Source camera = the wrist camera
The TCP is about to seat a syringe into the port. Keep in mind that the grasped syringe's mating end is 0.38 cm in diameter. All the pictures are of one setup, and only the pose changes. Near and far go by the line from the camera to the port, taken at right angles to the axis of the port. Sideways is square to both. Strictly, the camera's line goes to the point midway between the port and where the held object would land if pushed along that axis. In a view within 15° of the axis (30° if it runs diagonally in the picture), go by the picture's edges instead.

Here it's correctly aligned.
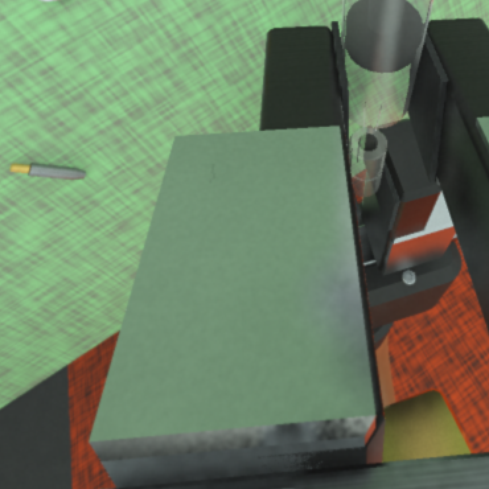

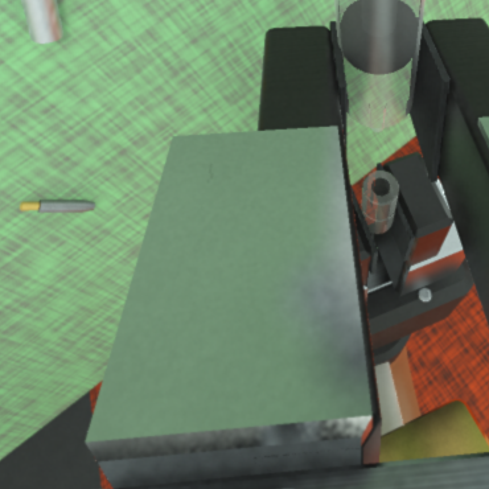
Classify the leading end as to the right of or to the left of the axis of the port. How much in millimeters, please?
Left, 2 mm
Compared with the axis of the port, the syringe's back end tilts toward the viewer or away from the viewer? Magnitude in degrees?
0°
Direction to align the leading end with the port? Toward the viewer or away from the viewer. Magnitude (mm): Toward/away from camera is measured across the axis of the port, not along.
Toward, 7 mm
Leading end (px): (377, 126)
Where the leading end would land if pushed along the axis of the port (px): (374, 161)

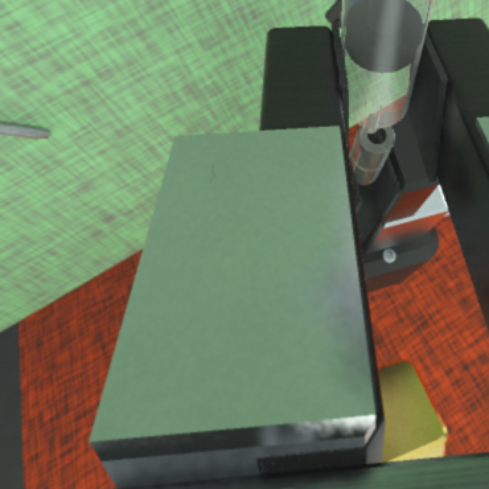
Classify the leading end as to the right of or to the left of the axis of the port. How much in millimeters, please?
Left, 2 mm
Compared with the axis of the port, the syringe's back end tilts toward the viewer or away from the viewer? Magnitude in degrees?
Away, 2°
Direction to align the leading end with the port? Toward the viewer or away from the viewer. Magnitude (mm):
Away, 2 mm
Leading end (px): (370, 127)
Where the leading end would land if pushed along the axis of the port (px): (366, 138)

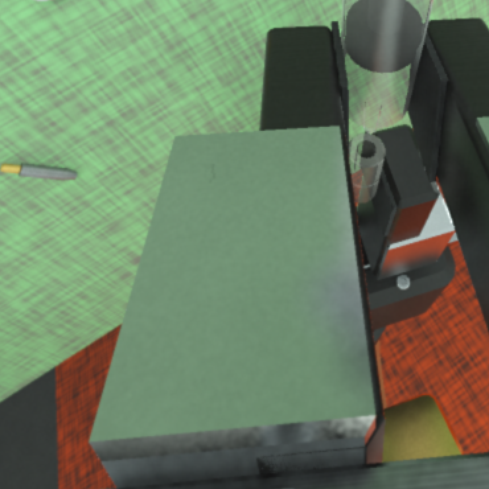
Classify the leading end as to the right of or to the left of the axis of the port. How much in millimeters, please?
0 mm
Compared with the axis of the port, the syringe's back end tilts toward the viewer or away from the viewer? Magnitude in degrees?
0°
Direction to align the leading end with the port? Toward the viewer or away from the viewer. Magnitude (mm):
Toward, 1 mm
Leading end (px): (370, 127)
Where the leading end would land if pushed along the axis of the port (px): (367, 144)

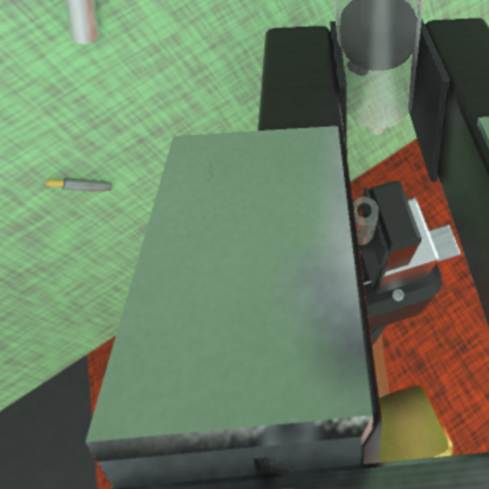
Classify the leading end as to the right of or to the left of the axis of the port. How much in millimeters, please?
0 mm
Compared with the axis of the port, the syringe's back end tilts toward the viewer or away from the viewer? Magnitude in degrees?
Away, 3°
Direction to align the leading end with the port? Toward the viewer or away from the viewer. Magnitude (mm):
0 mm
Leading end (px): (377, 129)
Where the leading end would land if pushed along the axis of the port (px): (363, 209)

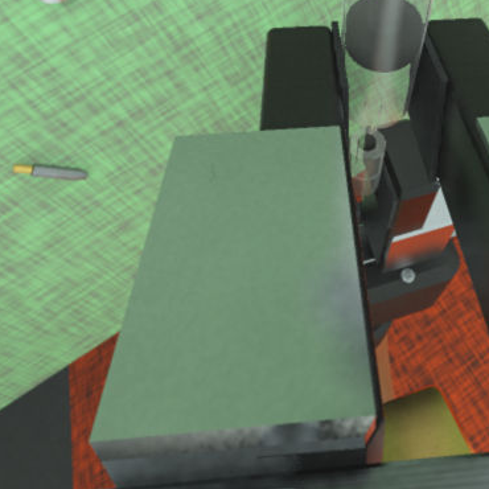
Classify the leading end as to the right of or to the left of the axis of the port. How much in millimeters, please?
0 mm
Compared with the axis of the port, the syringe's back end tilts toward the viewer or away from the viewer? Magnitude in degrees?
0°
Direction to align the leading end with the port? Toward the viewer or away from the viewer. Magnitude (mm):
Away, 2 mm
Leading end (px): (370, 128)
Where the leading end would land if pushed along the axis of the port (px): (367, 148)

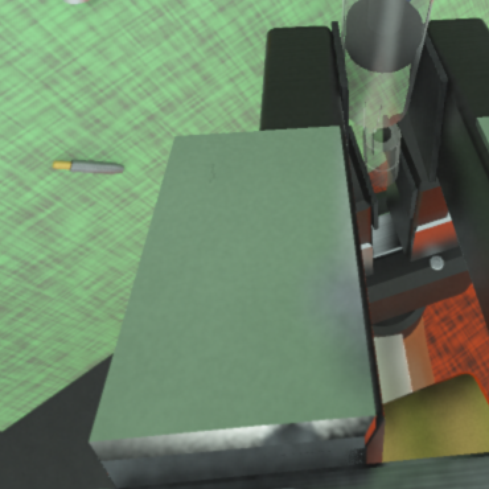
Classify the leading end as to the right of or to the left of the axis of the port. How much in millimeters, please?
Left, 3 mm
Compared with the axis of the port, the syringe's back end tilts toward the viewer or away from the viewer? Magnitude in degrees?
Away, 2°
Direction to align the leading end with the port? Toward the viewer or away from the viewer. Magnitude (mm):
Away, 1 mm
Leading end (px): (370, 127)
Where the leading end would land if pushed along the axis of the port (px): (370, 139)
